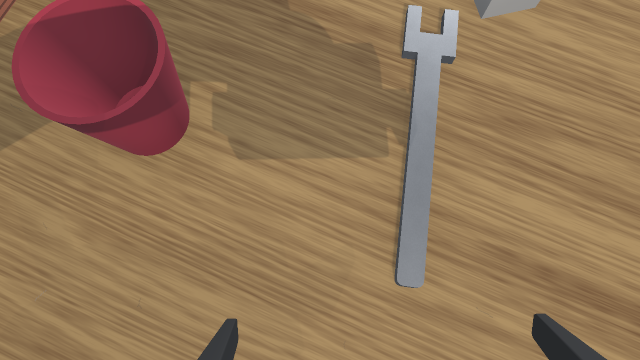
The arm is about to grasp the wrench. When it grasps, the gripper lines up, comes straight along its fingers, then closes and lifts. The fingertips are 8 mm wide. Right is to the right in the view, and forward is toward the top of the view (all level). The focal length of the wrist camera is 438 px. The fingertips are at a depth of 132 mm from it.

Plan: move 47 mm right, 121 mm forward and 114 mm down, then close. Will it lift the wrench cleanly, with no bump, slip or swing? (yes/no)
no

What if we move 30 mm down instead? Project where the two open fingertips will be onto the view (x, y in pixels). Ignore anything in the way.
(253, 324) and (495, 320)

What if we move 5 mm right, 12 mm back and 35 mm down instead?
(267, 356) and (507, 352)
